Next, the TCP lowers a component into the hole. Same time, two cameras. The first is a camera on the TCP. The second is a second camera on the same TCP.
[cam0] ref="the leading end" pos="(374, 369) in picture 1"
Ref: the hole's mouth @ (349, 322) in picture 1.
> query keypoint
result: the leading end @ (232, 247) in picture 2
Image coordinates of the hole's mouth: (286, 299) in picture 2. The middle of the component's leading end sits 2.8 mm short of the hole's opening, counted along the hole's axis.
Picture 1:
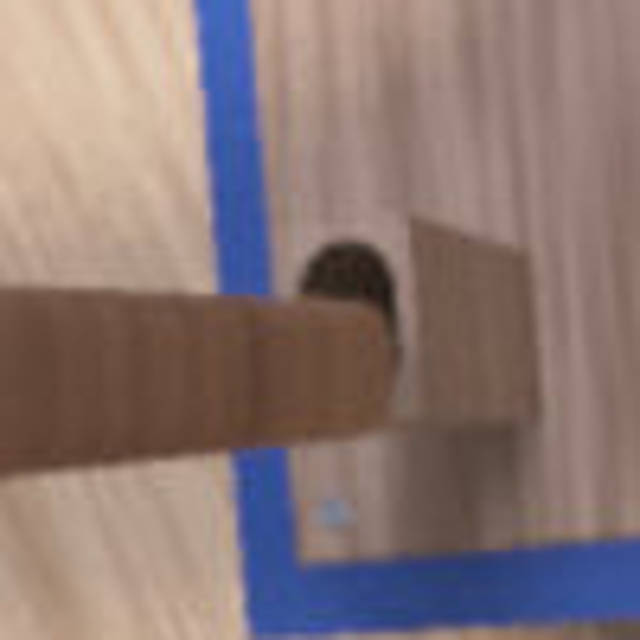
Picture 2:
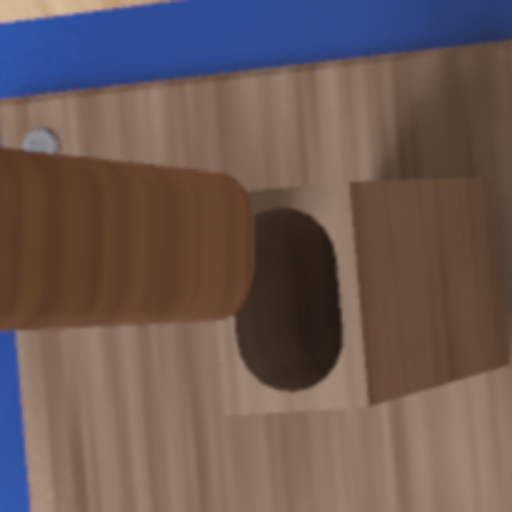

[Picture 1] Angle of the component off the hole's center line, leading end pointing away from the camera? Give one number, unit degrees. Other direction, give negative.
-1
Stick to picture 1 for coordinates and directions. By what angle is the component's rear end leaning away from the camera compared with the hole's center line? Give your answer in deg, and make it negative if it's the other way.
+1
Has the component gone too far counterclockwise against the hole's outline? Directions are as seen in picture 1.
No
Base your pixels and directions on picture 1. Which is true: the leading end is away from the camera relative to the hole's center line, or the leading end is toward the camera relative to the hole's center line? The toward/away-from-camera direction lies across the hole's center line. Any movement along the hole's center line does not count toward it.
Toward
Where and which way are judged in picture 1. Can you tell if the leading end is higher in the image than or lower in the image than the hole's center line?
Lower
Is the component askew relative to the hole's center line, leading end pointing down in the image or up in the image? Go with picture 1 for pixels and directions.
Up
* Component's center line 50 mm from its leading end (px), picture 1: (69, 379)
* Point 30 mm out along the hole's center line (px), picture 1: (199, 297)
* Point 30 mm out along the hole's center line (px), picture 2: (112, 326)
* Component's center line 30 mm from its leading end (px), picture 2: (59, 241)
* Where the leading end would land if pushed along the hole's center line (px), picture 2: (247, 245)
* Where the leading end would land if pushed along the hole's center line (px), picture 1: (385, 370)
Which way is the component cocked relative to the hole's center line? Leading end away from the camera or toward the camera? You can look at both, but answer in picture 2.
Away
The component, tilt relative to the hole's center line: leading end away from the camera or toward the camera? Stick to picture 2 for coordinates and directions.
Away
